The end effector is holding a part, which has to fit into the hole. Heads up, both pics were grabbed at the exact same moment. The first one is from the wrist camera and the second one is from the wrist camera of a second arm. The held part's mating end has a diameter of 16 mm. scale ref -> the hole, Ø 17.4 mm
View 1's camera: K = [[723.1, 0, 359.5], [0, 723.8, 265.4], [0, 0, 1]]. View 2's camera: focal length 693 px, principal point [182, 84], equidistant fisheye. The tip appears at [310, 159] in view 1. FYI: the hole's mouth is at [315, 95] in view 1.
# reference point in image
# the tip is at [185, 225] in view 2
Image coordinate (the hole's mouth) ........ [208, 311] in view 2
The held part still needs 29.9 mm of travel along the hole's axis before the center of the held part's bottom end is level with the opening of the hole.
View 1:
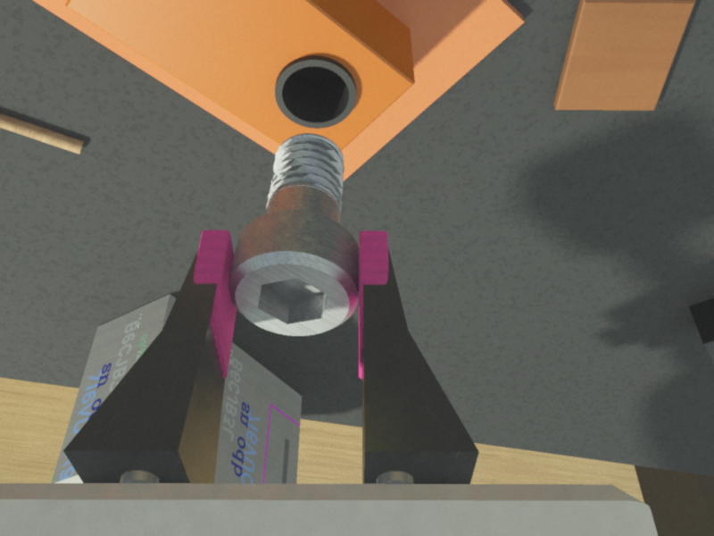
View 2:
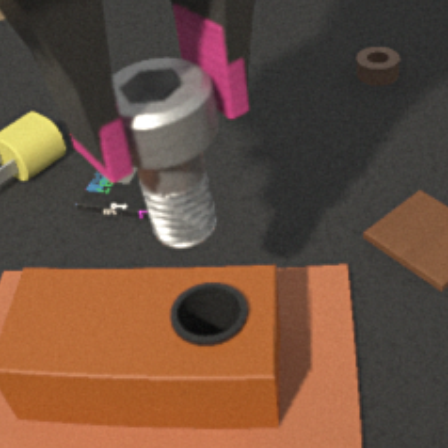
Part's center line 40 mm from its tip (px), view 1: [293, 294]
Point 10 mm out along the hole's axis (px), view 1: [314, 119]
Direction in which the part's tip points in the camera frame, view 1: [0.04, -0.74, 0.67]
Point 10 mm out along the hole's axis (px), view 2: [204, 287]
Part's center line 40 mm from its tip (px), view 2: [153, 92]
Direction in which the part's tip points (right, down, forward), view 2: [0.17, 0.82, 0.54]
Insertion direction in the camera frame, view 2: [0.14, 0.84, 0.53]
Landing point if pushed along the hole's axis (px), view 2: [200, 303]
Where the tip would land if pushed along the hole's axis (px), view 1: [315, 83]
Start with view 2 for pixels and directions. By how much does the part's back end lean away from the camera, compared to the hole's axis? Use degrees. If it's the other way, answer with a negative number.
-1
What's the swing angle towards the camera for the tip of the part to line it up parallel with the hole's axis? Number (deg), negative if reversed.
+1
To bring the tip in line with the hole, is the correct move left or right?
Right
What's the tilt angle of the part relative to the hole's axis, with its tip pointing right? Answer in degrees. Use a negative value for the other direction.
+2
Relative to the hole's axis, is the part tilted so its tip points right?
Yes
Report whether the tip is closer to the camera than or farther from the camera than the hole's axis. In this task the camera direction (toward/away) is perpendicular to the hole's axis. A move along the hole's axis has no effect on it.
Farther
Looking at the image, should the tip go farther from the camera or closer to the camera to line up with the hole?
Closer
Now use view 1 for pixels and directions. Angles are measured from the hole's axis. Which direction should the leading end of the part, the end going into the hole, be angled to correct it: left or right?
left
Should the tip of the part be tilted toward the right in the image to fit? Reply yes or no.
no
